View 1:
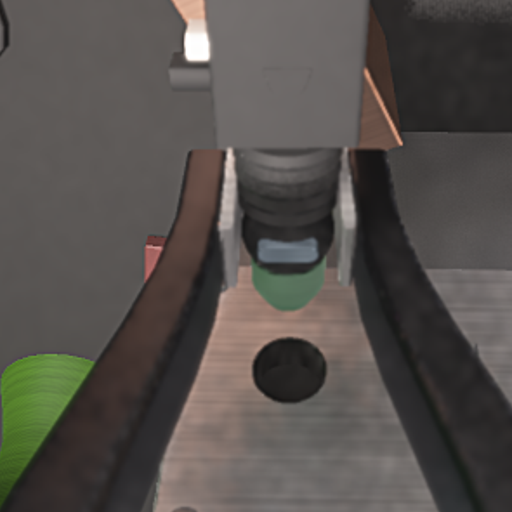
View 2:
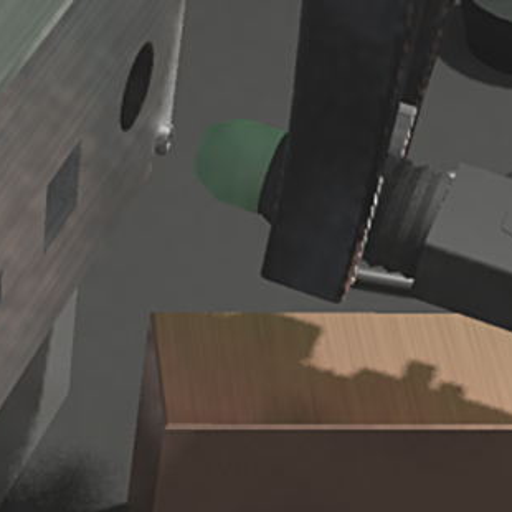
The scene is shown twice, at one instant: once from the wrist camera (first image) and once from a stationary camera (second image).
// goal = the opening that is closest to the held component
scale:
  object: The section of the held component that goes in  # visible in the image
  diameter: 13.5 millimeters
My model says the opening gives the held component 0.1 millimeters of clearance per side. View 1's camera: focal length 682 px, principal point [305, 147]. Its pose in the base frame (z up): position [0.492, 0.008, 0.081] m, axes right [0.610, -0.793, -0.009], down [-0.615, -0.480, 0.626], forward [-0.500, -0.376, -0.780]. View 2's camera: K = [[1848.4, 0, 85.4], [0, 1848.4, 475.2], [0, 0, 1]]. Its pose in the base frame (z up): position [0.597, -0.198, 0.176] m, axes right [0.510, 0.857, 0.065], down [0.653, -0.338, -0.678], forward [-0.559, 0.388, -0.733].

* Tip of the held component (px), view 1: [288, 293]
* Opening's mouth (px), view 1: [289, 368]
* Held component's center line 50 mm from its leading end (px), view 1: [287, 60]
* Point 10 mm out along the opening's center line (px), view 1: [289, 337]
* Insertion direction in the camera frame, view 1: [-0.01, 0.78, 0.63]
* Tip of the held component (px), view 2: [203, 150]
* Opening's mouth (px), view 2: [137, 87]
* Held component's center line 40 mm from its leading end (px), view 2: [444, 231]
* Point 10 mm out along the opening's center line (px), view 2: [197, 104]
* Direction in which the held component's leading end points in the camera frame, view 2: [-0.92, -0.35, 0.18]
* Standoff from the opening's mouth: 11.8 mm
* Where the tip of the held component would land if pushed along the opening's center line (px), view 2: [133, 129]
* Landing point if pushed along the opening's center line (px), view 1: [288, 332]
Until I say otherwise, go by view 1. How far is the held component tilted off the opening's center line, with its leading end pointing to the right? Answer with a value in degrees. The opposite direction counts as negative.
-0.1
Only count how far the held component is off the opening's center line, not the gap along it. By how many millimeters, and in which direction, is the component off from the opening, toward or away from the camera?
8.3 mm away from the camera
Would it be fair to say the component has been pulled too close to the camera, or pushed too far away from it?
pushed
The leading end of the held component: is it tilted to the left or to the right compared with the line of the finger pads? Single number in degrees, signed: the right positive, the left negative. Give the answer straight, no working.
0.0
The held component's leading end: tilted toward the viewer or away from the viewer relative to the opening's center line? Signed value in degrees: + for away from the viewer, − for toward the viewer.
-2.4
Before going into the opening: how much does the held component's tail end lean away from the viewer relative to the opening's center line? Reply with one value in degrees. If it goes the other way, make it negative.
2.4
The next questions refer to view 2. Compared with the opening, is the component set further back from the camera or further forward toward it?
Further back
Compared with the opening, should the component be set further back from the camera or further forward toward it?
Further forward
